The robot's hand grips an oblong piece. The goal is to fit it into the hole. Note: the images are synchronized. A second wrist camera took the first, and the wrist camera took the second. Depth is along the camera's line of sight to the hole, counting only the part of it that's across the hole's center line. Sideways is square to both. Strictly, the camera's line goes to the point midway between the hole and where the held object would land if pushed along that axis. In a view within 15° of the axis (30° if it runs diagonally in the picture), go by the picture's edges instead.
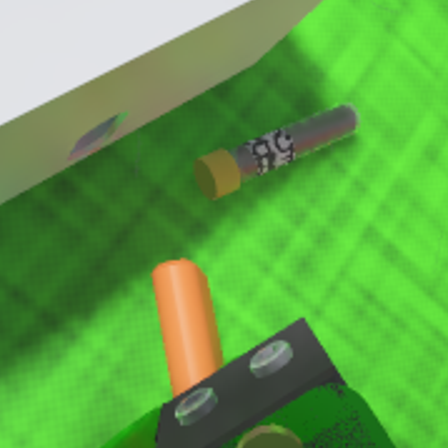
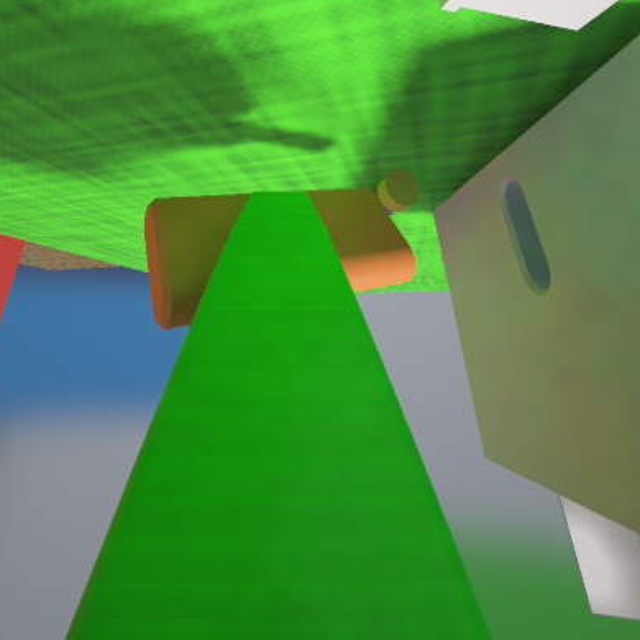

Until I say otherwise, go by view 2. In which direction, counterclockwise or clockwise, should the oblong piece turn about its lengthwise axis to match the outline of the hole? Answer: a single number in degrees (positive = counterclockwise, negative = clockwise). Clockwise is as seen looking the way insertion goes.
-25
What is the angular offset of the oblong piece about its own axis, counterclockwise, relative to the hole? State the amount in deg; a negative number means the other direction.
25
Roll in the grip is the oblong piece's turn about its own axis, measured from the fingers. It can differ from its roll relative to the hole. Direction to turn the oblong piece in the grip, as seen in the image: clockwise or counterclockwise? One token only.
counterclockwise
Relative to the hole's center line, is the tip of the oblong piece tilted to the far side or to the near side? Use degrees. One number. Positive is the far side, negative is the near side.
28
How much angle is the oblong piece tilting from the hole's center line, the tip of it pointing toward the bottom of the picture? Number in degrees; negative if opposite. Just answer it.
-5
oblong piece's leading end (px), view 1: (179, 270)
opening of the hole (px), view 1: (96, 137)
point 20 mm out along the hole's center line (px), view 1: (153, 228)
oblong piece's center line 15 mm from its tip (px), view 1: (194, 349)
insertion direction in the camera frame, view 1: [-0.53, -0.85, -0.07]
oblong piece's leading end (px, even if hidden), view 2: (386, 230)
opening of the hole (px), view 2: (522, 231)
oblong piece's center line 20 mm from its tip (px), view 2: (307, 240)
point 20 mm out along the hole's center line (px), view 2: (430, 231)
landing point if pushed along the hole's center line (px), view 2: (521, 231)
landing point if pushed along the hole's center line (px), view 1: (96, 137)
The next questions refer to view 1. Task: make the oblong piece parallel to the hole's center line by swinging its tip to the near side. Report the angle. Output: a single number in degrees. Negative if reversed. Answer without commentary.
19
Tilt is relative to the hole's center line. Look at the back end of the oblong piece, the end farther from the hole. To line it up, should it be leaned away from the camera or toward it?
Away
